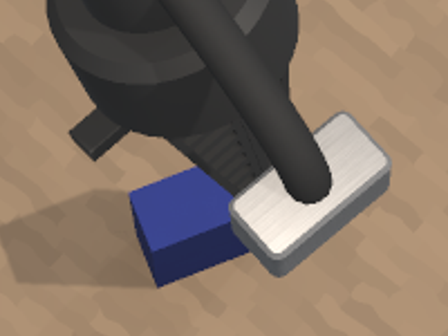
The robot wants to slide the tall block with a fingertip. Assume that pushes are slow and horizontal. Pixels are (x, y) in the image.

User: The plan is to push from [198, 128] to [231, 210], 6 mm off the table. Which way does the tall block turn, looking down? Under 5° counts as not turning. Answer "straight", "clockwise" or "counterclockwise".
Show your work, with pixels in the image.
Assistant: In the image, it goes mostly down.
The center of mass is at [193, 223]. Projected to the push's height, it's at [193, 241].
The push's line passes right of the center of mass.
Pushing down, right of the center of mass, turns it clockwise.
Answer: clockwise
